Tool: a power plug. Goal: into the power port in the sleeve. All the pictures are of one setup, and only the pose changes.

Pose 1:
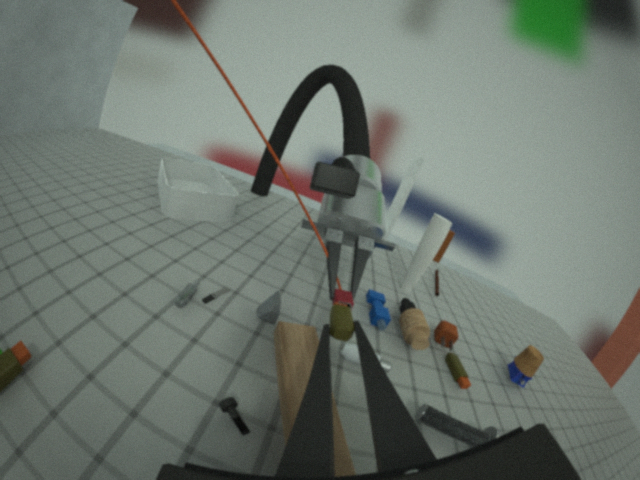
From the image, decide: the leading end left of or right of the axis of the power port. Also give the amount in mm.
2.8 mm left

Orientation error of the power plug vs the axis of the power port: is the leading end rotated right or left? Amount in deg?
1° right

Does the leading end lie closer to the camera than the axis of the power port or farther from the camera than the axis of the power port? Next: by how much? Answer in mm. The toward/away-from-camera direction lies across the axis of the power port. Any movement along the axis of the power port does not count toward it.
1.4 mm closer

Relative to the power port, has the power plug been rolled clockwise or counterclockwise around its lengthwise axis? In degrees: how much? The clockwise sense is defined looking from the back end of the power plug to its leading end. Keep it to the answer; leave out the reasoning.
1° counterclockwise
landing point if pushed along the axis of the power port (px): (339, 306)
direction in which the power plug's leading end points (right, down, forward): [0.05, -0.11, 0.99]
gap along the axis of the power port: 1.4 mm

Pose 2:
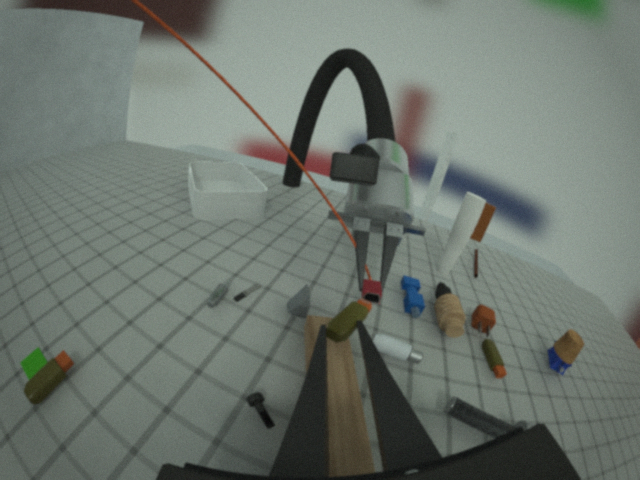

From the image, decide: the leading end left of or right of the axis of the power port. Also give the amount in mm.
5.7 mm left

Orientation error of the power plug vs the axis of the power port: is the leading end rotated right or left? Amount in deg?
24° right

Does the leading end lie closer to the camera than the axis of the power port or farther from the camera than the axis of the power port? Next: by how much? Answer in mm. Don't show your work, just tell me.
1.5 mm farther

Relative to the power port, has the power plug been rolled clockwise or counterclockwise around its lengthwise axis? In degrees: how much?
4° clockwise
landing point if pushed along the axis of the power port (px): (365, 299)
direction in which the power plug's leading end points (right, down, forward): [0.56, -0.22, 0.80]
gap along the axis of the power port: 6.3 mm

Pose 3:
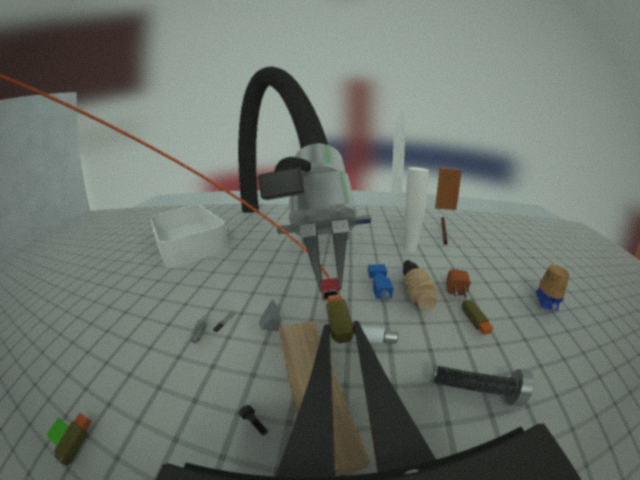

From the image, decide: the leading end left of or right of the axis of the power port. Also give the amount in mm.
3.0 mm right

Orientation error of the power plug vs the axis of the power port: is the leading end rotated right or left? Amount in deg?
5° left

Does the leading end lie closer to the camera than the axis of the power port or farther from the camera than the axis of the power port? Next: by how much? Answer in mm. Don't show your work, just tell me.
3.7 mm closer

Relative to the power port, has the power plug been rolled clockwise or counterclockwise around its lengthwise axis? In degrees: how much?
2° counterclockwise
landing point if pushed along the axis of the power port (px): (333, 291)
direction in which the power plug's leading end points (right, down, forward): [-0.07, -0.30, 0.95]
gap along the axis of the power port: 13.3 mm

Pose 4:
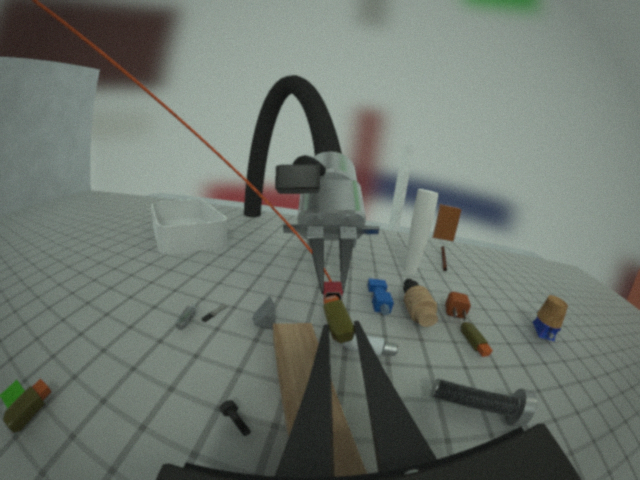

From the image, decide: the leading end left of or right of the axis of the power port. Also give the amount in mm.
2.1 mm left

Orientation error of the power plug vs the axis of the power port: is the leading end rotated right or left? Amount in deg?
9° left

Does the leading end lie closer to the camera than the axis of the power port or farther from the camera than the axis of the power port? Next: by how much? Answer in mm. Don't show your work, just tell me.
0.9 mm farther

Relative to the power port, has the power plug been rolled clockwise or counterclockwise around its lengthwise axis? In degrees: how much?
12° counterclockwise
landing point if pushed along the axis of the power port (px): (330, 298)
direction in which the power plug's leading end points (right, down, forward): [-0.15, -0.28, 0.95]
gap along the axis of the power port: 3.8 mm
